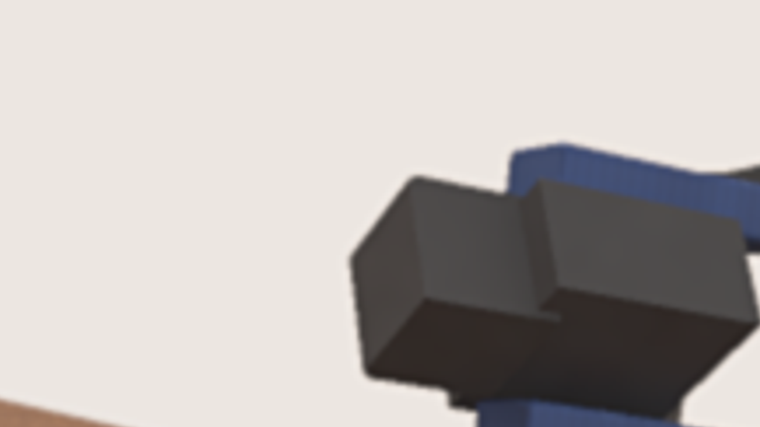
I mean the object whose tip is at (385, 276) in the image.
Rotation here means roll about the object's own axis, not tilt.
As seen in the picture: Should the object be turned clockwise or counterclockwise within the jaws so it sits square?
Clockwise

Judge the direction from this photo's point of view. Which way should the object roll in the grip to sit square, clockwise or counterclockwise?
Clockwise

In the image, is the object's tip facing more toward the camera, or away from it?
Toward

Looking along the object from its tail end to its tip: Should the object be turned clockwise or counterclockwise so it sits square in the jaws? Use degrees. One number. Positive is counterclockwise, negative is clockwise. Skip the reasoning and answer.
+32

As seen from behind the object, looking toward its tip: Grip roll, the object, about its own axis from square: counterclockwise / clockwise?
Clockwise
